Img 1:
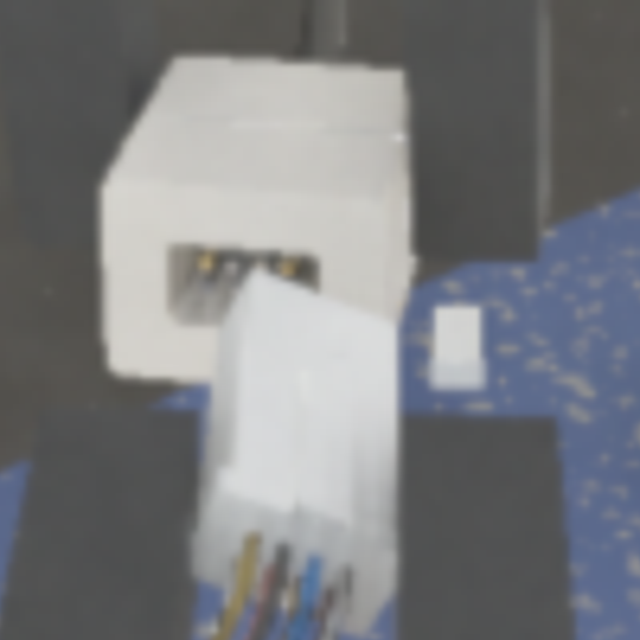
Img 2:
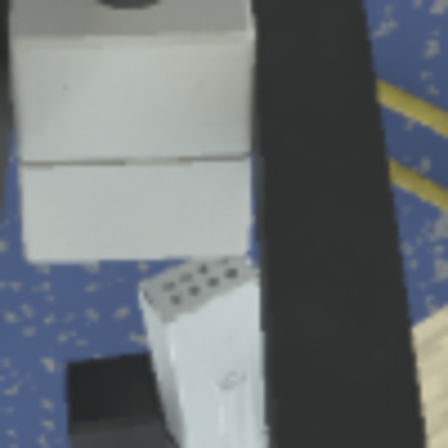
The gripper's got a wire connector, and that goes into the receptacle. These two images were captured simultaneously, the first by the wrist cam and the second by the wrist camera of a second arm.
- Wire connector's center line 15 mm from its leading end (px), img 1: [299, 462]
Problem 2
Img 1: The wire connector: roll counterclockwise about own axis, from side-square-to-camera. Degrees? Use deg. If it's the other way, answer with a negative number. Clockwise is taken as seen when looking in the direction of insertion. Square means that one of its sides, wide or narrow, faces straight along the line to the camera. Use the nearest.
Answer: -21
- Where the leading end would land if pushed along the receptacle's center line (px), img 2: [199, 213]
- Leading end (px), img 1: [307, 331]
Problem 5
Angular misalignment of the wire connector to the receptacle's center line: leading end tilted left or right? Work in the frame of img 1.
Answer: Left
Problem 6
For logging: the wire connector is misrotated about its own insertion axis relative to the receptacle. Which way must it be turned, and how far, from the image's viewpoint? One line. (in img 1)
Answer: counterclockwise 24 degrees
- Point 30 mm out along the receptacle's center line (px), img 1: [153, 518]
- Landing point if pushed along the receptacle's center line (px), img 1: [326, 274]
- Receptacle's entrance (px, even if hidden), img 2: [134, 203]
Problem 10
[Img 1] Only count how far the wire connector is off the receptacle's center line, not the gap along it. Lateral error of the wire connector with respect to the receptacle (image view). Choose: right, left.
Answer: Right
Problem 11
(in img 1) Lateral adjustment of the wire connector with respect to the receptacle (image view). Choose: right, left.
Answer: Left
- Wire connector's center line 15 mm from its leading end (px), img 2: [216, 377]
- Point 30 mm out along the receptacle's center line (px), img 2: [140, 419]
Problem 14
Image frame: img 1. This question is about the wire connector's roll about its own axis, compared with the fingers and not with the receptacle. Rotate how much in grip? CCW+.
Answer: +24°
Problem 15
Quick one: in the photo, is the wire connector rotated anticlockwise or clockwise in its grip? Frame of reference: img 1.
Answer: It's rotated clockwise in its grip.
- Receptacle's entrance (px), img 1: [243, 289]
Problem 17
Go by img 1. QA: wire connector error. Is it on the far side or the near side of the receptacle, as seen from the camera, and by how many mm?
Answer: Near side, 4 mm
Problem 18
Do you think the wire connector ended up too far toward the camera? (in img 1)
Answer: Yes
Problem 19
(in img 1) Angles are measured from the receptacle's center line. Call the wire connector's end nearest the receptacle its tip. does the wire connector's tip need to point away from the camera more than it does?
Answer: yes
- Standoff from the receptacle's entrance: 8 mm
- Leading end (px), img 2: [199, 280]
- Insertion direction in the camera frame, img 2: [0.00, -0.83, -0.55]
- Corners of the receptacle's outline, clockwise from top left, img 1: [165, 241], [320, 254], [319, 336], [168, 323]
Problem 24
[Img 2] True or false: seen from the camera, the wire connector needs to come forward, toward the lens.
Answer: False
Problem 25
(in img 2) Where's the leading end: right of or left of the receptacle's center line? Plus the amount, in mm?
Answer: 6 mm right
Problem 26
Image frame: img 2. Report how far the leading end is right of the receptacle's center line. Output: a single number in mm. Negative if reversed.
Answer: 6
